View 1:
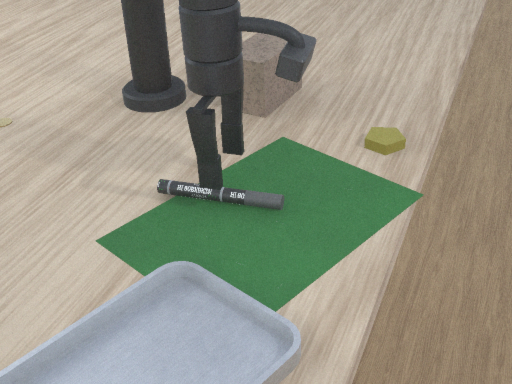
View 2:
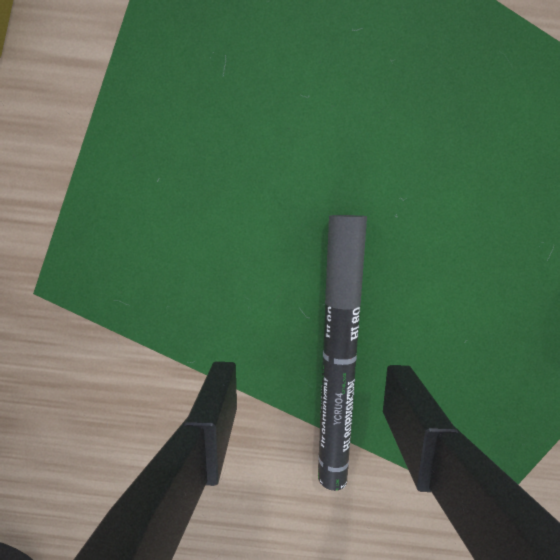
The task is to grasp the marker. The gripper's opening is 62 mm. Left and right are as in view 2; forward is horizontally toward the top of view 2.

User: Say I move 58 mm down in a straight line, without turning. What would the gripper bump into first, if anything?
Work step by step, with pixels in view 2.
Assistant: Path of the gripper's tip: (310, 387) to (303, 331)
Height above the table: 31 mm to -28 mm
After 31 mm, a finger hits the table at (386, 336).
Answer: The table
